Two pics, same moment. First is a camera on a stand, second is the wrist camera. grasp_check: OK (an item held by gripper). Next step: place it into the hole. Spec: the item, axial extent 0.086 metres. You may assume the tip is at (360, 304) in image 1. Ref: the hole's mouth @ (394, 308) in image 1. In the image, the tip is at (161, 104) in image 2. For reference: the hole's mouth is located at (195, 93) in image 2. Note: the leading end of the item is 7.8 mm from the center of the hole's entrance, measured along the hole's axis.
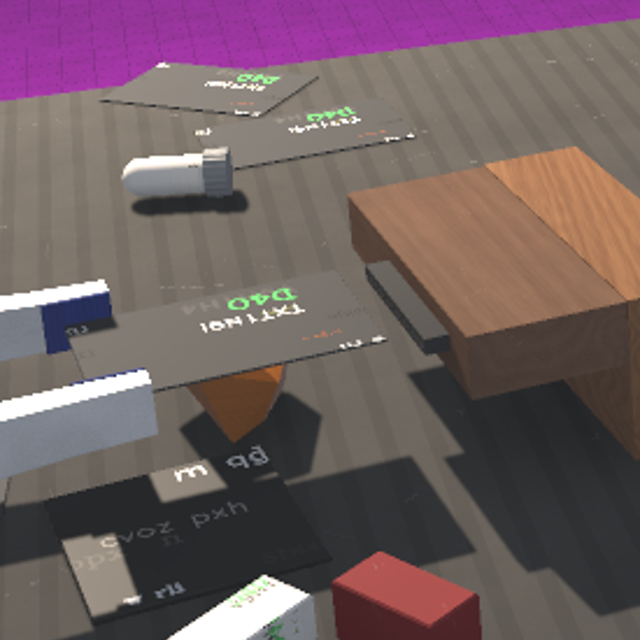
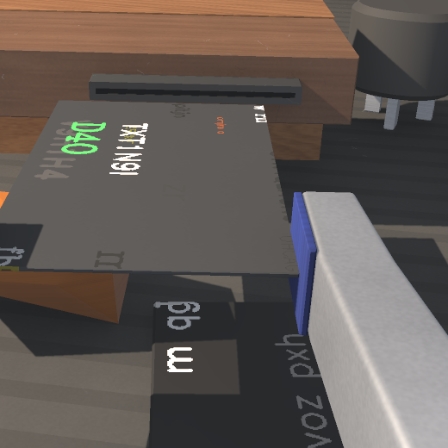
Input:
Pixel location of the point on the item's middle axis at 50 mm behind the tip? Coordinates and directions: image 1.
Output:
(199, 338)

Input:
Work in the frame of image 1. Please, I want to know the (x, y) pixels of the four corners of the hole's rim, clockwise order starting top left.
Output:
(367, 272), (422, 342), (422, 347), (368, 277)

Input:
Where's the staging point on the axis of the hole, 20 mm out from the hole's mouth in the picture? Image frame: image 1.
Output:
(330, 322)

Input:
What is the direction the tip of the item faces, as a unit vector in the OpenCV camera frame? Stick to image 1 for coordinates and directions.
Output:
[0.94, -0.17, 0.28]

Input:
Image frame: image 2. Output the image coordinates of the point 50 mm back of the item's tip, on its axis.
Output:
(148, 181)

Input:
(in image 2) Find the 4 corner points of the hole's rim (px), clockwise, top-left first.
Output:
(98, 88), (292, 92), (292, 98), (98, 93)

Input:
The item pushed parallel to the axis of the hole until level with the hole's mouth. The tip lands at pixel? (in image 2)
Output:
(162, 94)

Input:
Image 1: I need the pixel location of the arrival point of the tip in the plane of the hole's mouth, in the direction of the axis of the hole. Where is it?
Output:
(385, 298)

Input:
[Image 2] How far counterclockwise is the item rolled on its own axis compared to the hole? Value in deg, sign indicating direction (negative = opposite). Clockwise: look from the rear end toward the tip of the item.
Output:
0

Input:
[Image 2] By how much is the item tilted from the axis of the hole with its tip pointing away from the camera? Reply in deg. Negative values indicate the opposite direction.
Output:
0

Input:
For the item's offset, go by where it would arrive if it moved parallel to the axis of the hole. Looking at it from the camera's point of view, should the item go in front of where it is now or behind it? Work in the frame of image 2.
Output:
front

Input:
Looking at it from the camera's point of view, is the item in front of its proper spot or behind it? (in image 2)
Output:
behind
